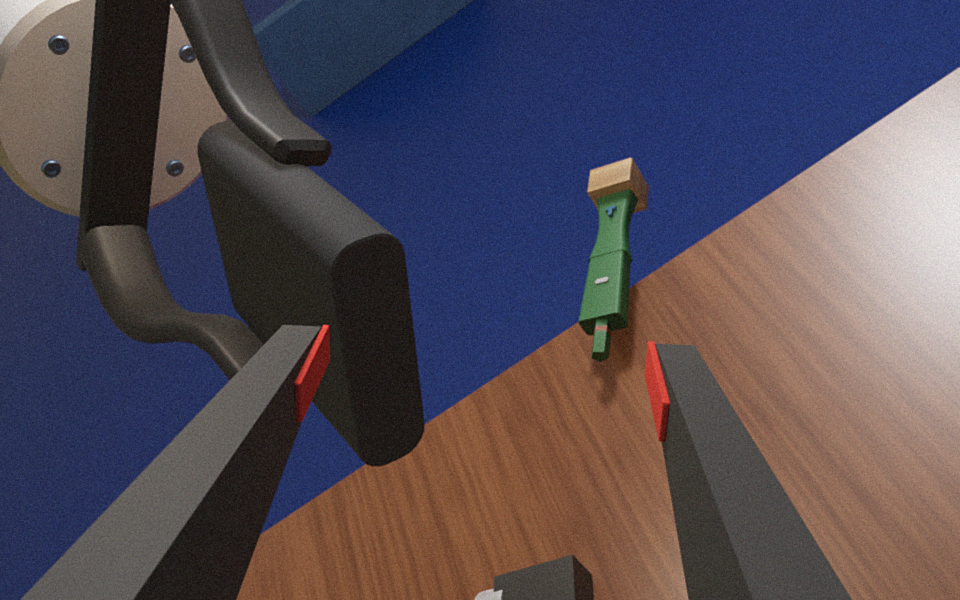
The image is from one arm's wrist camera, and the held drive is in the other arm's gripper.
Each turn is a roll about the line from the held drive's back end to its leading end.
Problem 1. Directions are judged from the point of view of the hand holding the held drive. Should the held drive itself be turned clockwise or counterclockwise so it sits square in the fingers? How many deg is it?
Counterclockwise, 18.4 degrees

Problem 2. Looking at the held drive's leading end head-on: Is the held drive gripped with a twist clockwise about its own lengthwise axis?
No
